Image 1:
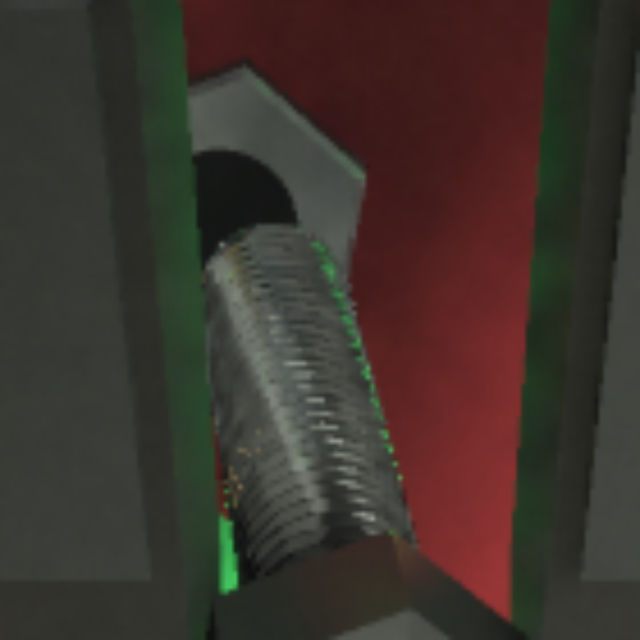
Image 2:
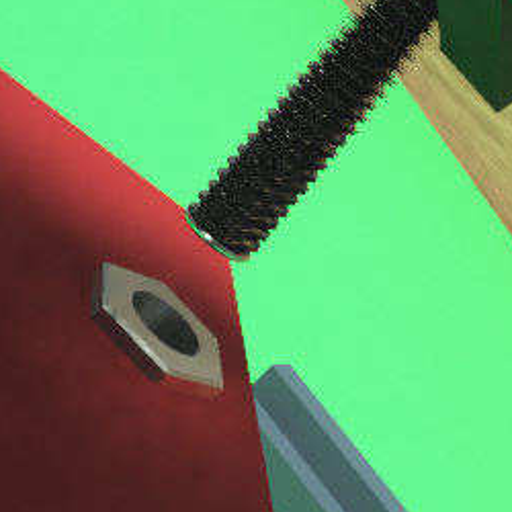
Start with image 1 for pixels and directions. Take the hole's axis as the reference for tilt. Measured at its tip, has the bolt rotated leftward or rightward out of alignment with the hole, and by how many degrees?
Leftward, 6°

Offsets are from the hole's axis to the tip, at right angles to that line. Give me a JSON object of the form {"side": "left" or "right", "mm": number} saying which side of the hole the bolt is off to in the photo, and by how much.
{"side": "right", "mm": 3.0}

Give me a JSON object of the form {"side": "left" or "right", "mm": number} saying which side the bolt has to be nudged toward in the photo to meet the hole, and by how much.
{"side": "left", "mm": 3.0}
